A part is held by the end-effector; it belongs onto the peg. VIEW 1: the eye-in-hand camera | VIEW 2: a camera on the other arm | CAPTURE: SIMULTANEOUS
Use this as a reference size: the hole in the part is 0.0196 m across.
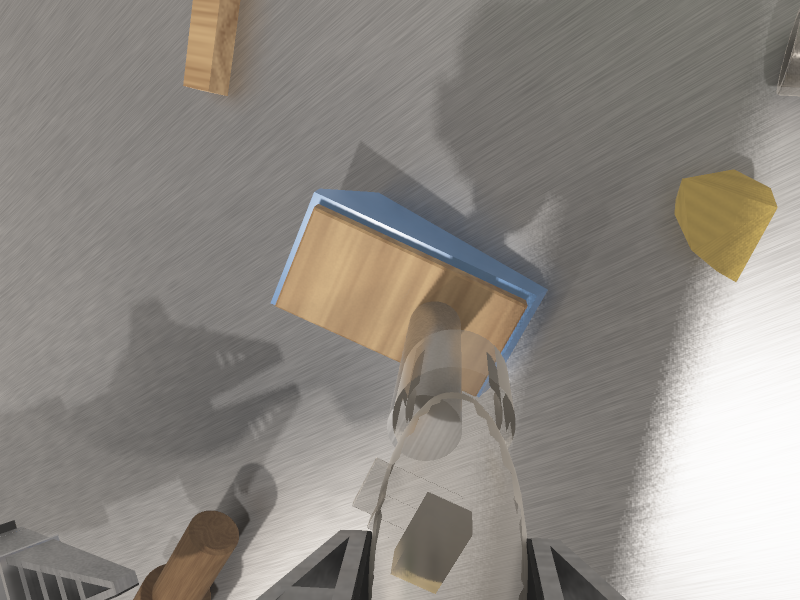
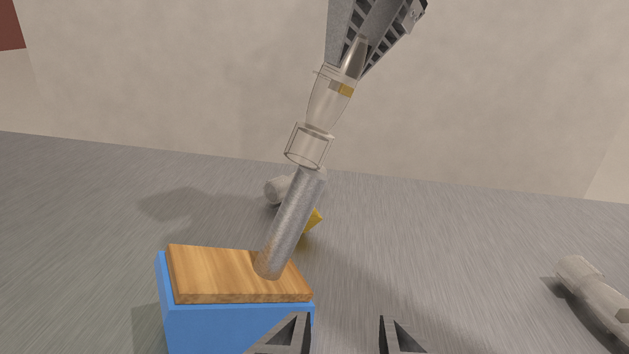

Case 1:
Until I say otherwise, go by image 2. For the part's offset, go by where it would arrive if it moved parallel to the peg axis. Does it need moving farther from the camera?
No.
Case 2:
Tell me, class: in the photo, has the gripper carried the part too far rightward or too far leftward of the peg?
It has carried it too far leftward.
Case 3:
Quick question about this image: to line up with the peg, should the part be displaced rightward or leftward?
It should be displaced rightward.
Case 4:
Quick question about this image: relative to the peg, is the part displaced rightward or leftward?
It's displaced leftward.
